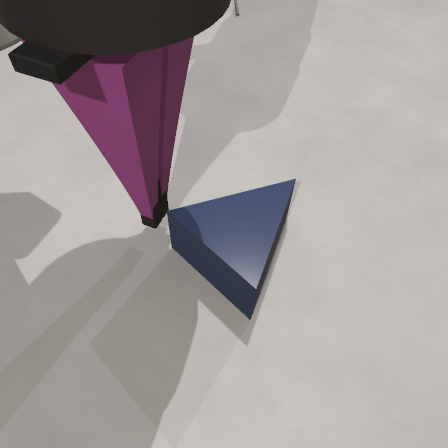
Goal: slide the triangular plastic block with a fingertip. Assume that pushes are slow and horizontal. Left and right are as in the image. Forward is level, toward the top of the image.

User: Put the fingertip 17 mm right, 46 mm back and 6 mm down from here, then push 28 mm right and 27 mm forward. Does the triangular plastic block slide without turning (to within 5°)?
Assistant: Yes
